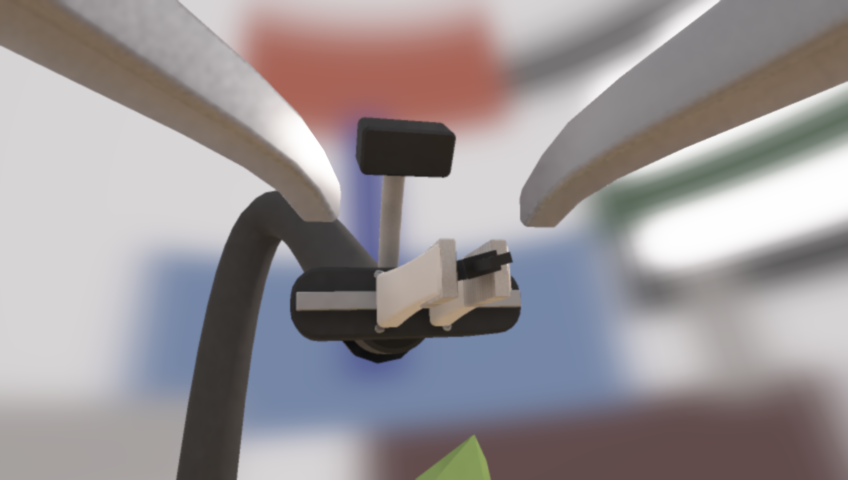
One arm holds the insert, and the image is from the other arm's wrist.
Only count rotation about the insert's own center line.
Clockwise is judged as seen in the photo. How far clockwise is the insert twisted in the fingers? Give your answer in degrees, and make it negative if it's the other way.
-15
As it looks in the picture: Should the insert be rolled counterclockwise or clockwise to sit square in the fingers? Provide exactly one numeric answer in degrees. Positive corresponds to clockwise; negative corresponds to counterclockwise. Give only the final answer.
15
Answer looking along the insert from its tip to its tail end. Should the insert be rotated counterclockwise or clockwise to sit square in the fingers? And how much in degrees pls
15° clockwise
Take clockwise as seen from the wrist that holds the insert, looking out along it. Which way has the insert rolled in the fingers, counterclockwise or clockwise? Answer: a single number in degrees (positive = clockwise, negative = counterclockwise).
15
